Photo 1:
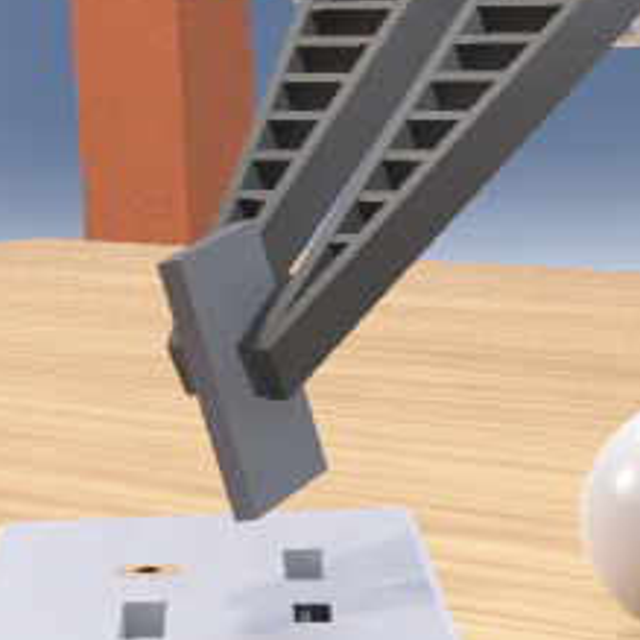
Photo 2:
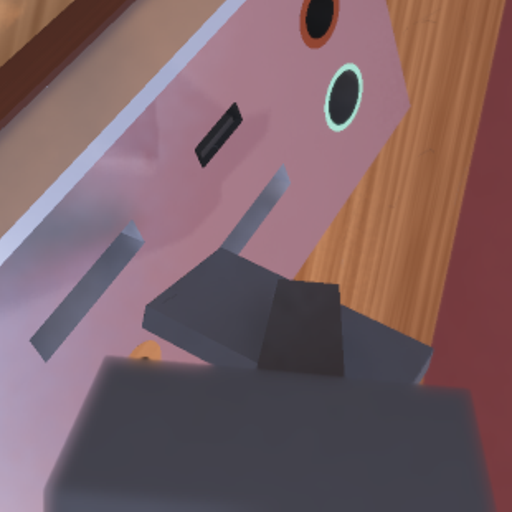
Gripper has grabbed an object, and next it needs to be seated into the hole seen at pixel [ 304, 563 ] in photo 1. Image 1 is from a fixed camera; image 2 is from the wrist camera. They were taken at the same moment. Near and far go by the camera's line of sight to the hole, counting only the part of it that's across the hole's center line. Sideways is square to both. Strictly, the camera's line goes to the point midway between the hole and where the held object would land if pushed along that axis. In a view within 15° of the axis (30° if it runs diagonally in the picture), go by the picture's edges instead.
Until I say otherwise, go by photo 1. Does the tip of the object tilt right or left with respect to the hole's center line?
Right
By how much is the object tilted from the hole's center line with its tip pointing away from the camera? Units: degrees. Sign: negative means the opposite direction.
3.7
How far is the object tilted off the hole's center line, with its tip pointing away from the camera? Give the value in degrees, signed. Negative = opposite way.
3.7
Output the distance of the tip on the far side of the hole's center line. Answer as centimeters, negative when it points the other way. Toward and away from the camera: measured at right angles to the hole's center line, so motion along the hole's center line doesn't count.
-0.80
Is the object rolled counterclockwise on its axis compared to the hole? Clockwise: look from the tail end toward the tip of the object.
No
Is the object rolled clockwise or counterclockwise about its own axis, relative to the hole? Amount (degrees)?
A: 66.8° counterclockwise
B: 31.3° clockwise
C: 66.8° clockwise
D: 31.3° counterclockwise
B
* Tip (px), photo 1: [282, 496]
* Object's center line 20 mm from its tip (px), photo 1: [243, 363]
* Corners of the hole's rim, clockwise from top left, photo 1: [282, 549], [322, 548], [328, 579], [285, 580]
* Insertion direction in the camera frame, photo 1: [0.02, 0.96, 0.27]
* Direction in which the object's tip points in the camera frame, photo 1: [0.26, 0.91, 0.34]
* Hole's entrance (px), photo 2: [90, 288]
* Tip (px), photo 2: [182, 284]
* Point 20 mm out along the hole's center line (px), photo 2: [187, 334]
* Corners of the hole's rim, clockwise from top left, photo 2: [132, 218], [145, 242], [45, 363], [29, 340]
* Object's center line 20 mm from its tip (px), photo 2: [295, 340]
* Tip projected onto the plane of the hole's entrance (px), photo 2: [129, 260]
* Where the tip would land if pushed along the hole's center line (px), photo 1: [286, 575]
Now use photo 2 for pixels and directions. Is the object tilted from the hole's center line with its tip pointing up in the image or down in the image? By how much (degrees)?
2.2° up
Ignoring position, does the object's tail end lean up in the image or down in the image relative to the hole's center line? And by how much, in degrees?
2.2° down
